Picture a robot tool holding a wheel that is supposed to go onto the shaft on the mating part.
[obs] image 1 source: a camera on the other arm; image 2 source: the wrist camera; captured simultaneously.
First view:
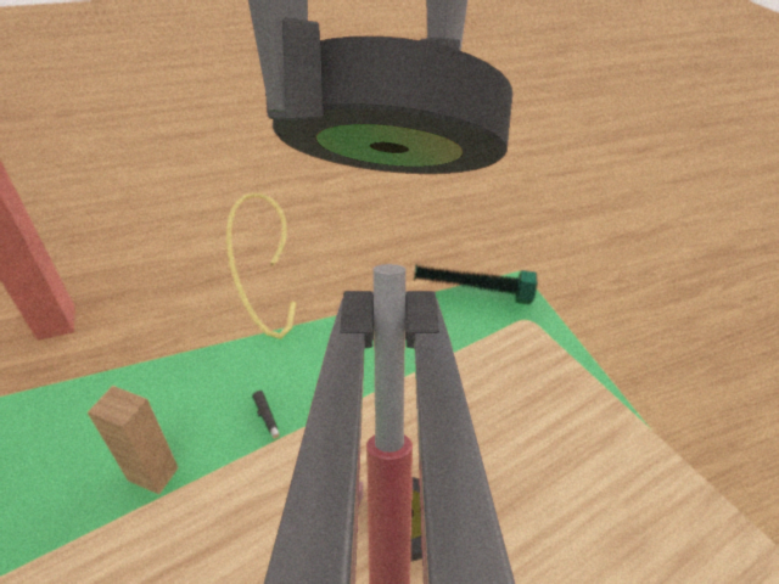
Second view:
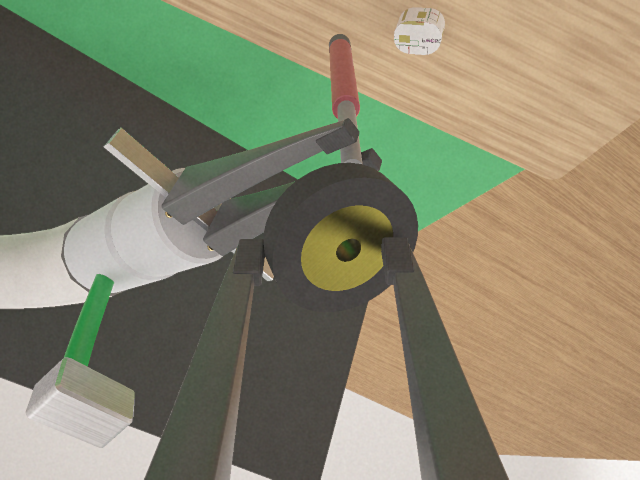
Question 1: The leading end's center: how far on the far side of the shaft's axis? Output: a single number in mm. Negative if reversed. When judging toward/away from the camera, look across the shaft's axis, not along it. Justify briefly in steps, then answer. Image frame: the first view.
The first view: leading end at [389, 147], shaft at [389, 269]
The second view: leading end at [334, 231], shaft at [352, 168]
Let g be the gap along the axis, d the offset away from the first view's camera, and s the offset to the right in the first view
s ≈ 0.0 mm
In the first view it looks 30.2 mm out along the axis: 0.95 g + 0.31 d = 30.2
In the second view it looks -9.4 mm across the axis (right is positive): 0.87 d + 0.5 s = -9.4
Solving: g = 35.3 mm, d = -10.8 mm
Answer: -10.8
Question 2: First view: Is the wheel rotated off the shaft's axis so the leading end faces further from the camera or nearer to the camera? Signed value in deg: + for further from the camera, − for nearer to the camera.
-21
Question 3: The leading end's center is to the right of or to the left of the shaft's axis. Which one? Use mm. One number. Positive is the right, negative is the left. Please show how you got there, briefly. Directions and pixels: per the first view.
Leading end at [389, 147], shaft at [389, 269]
Gap along the axis ≈ 35.3 mm
Pushed straight on, it lands at [389, 281]
Its miss has a component of 0.0 px to the left
Scale that way ≈ 3.57 px/mm
Offset = 0.0 / 3.57 = 0.0 mm
Answer: 0.0
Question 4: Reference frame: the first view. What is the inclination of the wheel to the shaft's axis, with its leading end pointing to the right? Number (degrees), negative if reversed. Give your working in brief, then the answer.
Leading end at [389, 147]
10 mm back along its center line: [393, 107]
If it were straight, that would be at [389, 105]
The difference has a component of 4.0 px to the right
At about 4.07 px/mm, that's 4.0 / 4.07 = 1.0 mm
Its rear end leans asin(1.0 / 10) = 6° that way, so its leading end points to the left
Answer: -6
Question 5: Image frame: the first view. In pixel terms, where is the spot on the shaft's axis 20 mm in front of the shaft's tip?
[389, 200]
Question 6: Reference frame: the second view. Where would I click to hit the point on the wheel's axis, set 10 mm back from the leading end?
[344, 244]
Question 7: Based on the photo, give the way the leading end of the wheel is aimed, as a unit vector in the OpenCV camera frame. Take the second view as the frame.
[-0.34, -0.51, 0.79]
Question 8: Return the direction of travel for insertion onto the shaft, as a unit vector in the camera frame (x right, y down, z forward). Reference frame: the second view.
[0.00, -0.66, 0.75]
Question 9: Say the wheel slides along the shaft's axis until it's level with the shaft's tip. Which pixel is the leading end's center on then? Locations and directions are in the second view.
[332, 180]
